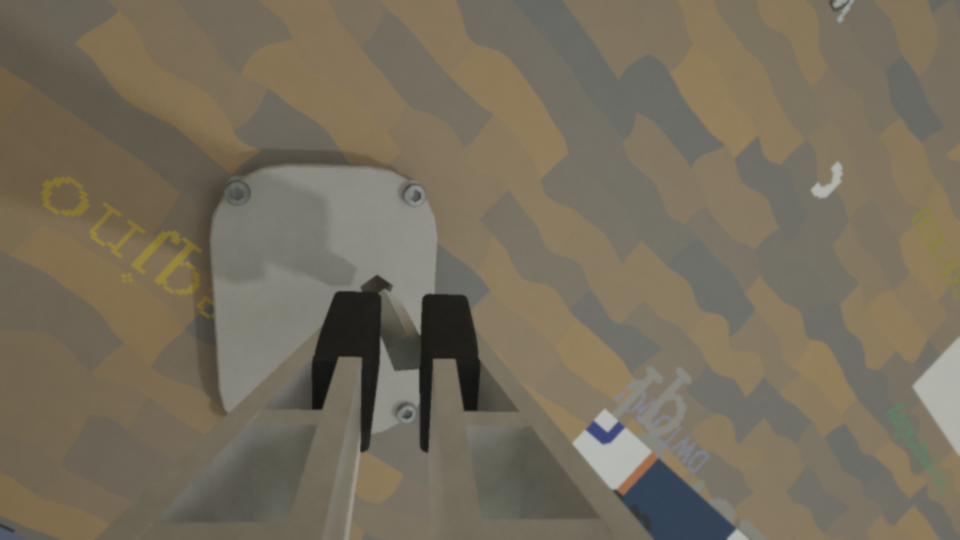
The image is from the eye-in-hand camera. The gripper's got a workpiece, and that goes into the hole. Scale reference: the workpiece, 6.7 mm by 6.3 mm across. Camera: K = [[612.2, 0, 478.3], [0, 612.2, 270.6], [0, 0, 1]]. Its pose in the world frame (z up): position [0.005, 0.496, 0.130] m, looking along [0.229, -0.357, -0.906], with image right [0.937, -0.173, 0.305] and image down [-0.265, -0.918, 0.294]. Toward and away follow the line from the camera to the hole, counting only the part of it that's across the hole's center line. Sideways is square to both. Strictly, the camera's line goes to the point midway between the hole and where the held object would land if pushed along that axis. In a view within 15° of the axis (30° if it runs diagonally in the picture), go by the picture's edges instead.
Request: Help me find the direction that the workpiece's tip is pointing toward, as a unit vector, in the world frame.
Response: [0.00, 0.00, -1.00]
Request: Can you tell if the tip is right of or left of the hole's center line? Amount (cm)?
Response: 0.0 cm
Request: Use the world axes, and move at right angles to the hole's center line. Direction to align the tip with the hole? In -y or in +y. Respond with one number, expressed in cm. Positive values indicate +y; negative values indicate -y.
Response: 0.0
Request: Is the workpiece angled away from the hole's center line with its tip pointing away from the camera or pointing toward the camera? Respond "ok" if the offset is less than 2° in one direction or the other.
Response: ok
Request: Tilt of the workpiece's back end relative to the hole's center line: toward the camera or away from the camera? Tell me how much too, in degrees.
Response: 0°
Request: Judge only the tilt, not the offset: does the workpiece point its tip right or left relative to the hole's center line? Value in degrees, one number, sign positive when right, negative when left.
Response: 0
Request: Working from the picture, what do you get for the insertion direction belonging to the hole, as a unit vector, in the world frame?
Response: [0.00, 0.00, -1.00]
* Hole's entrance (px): (376, 290)
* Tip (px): (383, 304)
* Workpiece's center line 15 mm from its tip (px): (397, 334)
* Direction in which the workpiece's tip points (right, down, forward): [-0.30, -0.30, 0.91]
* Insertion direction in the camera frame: [-0.30, -0.29, 0.91]
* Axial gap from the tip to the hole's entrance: 0.9 cm
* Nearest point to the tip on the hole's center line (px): (383, 304)
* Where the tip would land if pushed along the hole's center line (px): (377, 291)
